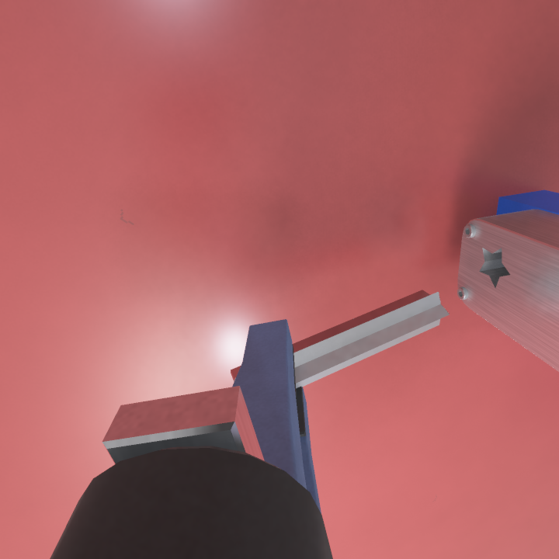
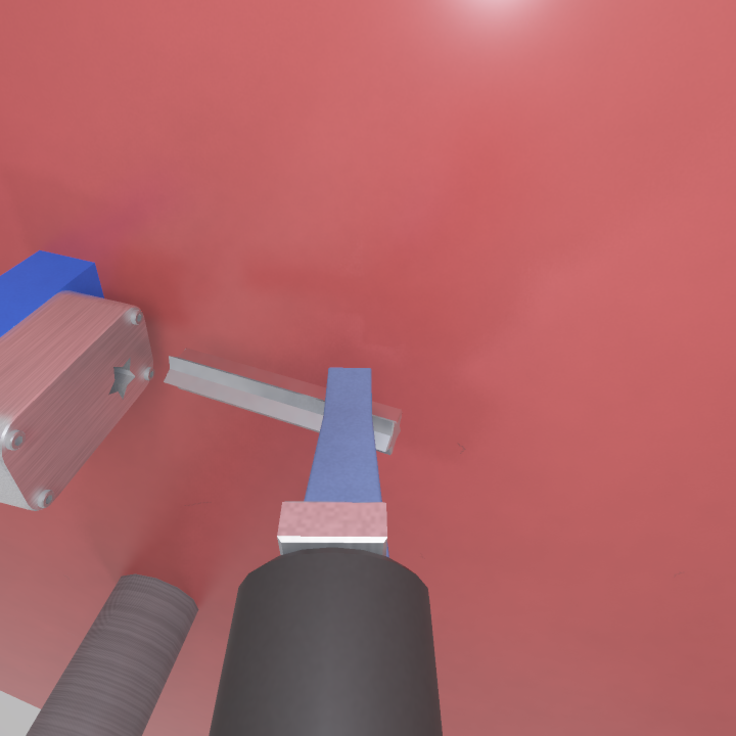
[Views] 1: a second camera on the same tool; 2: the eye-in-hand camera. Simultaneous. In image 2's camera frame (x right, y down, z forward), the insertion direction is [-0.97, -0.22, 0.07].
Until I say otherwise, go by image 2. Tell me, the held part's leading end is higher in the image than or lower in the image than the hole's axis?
higher

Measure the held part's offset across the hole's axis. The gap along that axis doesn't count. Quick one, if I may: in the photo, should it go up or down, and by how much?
Down, 8 mm

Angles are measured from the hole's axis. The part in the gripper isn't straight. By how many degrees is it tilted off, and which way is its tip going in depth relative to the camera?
11.5°, tip away from the camera

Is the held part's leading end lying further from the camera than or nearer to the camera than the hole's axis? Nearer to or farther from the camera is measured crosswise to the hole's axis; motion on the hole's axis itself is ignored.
nearer

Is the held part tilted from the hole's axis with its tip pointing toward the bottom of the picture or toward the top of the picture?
up

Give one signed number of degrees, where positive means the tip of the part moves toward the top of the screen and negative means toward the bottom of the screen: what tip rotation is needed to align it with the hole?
-3.2
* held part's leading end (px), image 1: (435, 305)
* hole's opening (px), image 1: (493, 266)
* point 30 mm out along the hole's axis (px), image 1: (417, 280)
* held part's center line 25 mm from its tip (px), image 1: (378, 330)
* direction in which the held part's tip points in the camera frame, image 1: [0.91, -0.33, 0.25]
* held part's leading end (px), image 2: (177, 368)
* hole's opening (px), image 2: (122, 378)
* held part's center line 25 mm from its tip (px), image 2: (240, 387)
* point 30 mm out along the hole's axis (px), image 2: (202, 398)
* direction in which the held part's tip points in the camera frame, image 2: [-0.93, -0.25, 0.27]
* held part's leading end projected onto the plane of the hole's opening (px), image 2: (115, 353)
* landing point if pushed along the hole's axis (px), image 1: (489, 295)

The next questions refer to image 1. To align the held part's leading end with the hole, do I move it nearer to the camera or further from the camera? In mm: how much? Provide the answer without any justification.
6 mm nearer

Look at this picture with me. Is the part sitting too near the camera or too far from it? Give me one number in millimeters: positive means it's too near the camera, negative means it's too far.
-6 mm

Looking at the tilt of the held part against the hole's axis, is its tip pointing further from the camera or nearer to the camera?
further
